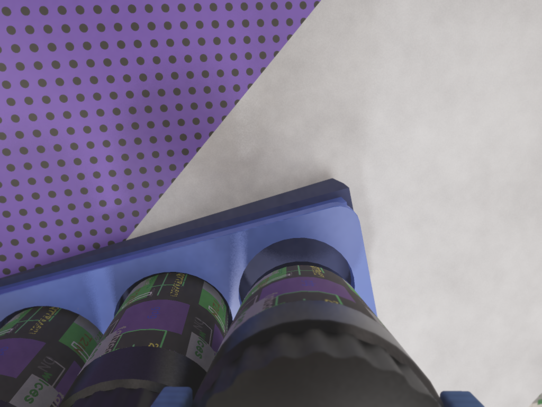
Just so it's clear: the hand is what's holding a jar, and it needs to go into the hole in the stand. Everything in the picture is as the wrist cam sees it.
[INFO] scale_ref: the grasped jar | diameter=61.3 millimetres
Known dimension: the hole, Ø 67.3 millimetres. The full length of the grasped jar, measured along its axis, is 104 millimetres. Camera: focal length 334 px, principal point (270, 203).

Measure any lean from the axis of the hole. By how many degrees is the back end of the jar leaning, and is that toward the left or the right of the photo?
2°, toward the left.

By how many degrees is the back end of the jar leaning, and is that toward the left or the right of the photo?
2°, toward the left.

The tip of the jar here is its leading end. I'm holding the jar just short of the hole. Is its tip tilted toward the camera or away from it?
Away from the camera.

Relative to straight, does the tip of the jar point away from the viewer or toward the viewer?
away

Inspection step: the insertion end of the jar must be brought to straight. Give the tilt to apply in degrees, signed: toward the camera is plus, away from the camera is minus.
19°

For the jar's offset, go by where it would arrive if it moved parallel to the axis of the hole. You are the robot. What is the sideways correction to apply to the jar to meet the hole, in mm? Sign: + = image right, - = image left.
+2.0 mm

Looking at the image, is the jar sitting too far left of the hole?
Yes

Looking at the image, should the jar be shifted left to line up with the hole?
No
